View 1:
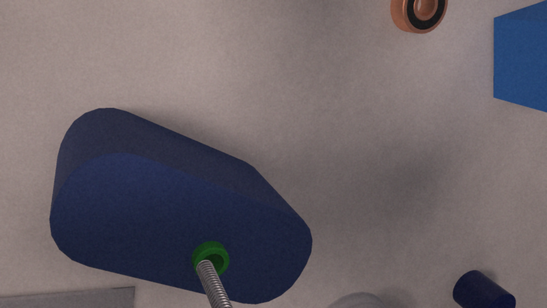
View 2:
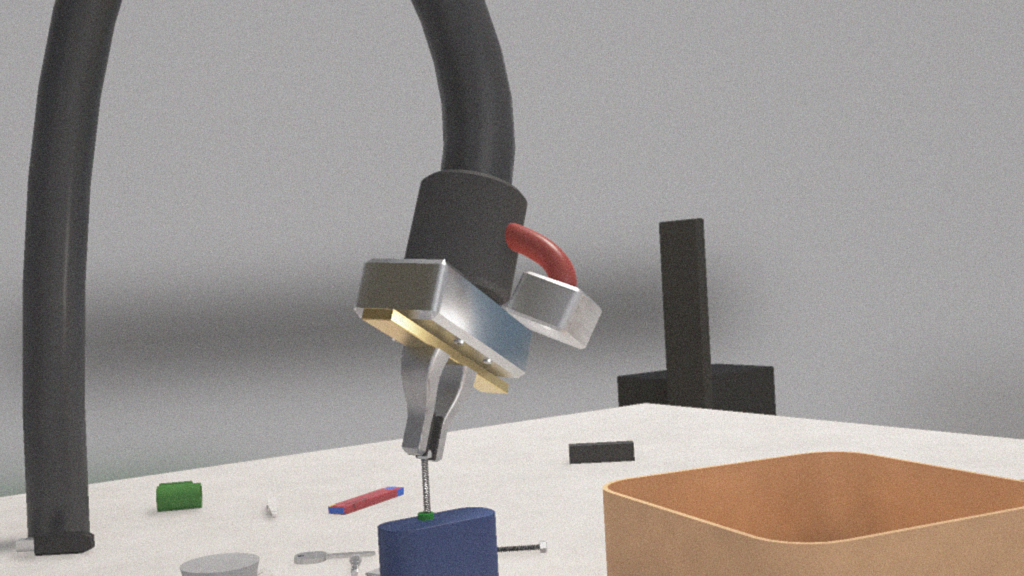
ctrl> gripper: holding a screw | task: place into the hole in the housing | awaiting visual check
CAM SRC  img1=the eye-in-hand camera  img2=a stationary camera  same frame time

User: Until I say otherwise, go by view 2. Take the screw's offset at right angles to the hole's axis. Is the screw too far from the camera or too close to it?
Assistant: Too far from the camera, by 1.7 mm.

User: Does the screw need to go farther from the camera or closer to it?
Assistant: Closer to the camera, by 1.7 mm.

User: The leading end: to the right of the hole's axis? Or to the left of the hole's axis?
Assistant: Right

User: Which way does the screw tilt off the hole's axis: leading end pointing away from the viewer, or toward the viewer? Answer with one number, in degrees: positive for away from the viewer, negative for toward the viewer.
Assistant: 0
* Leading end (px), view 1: (204, 266)
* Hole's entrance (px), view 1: (212, 264)
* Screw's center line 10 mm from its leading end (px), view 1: (215, 292)
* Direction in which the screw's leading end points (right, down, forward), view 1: [-0.37, -0.33, 0.87]
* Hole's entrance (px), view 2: (425, 512)
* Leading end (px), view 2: (427, 511)
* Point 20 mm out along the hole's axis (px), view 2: (423, 473)
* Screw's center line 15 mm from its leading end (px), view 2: (425, 482)
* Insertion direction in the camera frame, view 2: [0.05, 1.00, 0.01]
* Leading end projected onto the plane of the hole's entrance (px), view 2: (427, 511)
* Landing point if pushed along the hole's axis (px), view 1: (204, 266)

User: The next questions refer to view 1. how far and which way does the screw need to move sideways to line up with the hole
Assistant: 1.9 mm right

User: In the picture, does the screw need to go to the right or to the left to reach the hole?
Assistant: It needs to go to the right.
